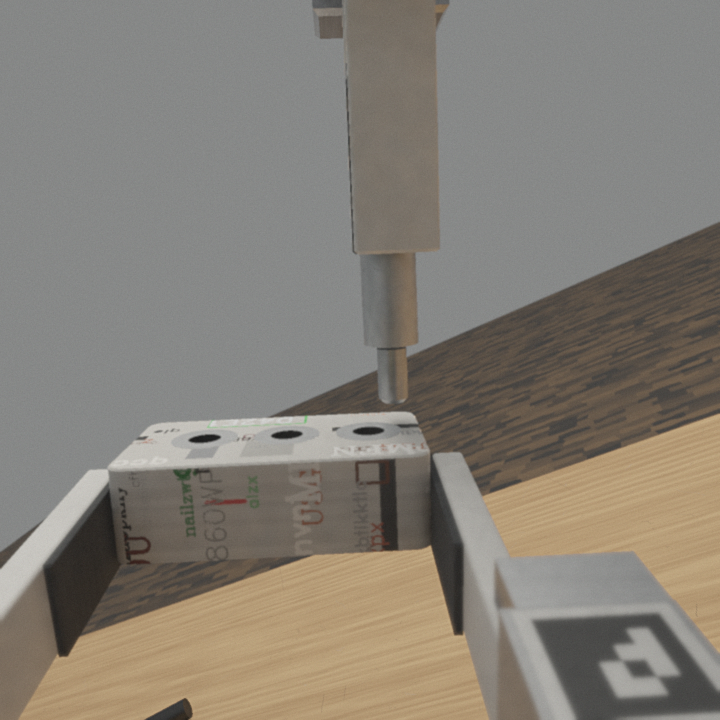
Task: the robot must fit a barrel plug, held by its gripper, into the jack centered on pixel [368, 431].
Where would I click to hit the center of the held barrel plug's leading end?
[393, 401]

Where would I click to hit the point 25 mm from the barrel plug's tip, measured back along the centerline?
[388, 266]

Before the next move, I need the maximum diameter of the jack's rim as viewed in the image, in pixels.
32 px

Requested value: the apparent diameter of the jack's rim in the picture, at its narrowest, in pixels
9 px

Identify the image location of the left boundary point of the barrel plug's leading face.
[383, 401]

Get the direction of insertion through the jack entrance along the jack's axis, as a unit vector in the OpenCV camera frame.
[0.04, 0.98, 0.17]

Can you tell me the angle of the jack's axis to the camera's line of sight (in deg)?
74°

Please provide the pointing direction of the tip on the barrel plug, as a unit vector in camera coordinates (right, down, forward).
[0.05, 0.98, 0.18]

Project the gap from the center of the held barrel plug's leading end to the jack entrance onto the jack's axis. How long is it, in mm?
3.9 mm

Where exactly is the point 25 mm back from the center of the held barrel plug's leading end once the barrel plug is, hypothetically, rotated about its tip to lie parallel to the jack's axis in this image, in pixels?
[389, 266]

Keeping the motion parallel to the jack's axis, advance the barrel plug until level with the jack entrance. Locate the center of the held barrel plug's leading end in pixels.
[394, 421]

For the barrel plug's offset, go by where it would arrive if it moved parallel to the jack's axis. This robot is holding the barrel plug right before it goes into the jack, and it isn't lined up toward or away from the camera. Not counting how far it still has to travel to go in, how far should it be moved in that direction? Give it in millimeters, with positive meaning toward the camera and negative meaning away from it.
+6.0 mm

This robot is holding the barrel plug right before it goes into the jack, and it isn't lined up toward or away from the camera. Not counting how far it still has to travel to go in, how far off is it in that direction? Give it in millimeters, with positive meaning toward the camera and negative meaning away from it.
-6.0 mm

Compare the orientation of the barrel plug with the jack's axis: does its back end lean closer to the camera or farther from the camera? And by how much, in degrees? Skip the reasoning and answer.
0°

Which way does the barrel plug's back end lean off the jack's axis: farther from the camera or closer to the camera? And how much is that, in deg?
0°

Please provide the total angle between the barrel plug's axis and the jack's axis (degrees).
1°
